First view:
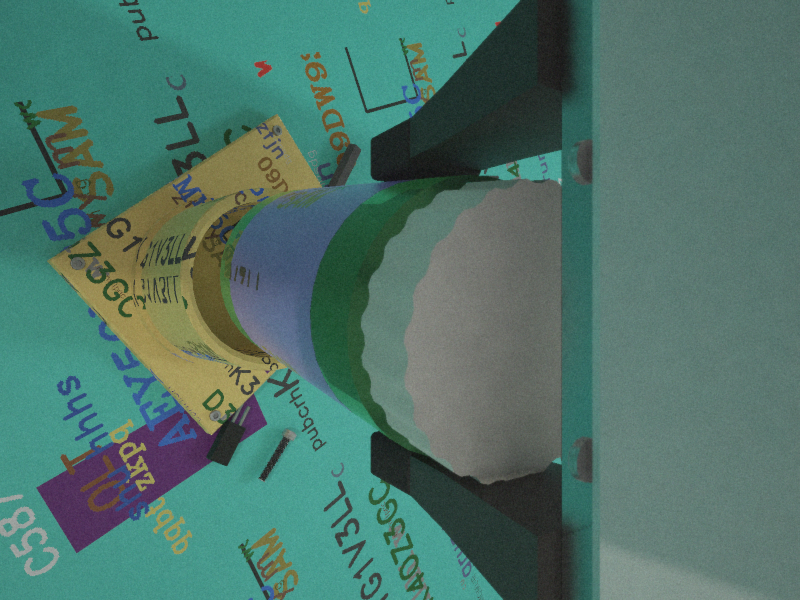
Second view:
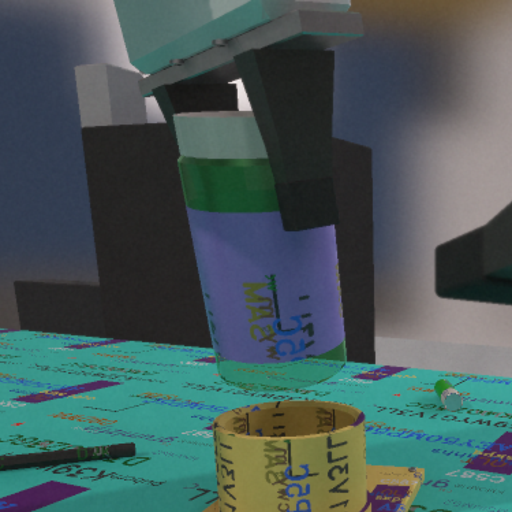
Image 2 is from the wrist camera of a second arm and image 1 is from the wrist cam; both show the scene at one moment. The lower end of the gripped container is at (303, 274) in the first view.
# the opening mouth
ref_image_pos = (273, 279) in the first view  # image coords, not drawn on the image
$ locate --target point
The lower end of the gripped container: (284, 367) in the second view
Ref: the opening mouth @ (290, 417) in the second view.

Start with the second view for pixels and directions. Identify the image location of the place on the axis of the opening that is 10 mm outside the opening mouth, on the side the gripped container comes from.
(289, 393)
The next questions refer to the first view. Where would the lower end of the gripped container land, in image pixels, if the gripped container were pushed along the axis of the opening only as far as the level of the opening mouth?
(269, 276)
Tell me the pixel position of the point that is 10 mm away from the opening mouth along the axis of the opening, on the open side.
(288, 278)
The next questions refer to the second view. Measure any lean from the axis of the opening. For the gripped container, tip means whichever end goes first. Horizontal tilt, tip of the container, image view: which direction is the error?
Right
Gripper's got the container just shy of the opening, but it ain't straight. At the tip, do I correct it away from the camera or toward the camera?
Toward
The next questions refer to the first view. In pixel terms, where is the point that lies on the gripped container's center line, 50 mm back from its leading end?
(388, 297)
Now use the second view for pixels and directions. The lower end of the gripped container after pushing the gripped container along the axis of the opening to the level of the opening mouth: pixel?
(287, 417)
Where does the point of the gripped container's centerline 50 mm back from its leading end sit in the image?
(266, 243)
